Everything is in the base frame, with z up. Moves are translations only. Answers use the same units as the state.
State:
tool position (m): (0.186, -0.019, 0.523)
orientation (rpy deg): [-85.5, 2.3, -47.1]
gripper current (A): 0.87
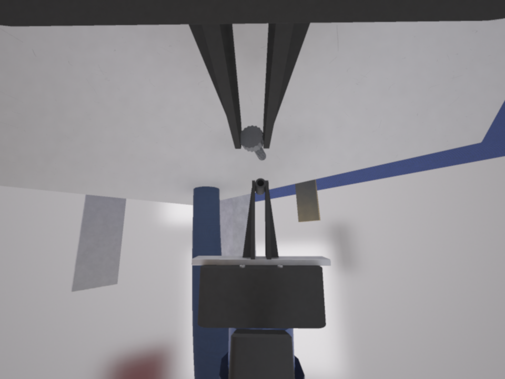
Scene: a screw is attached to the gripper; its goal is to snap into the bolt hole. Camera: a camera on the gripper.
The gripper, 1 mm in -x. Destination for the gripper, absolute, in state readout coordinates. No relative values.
(0.185, -0.019, 0.523)
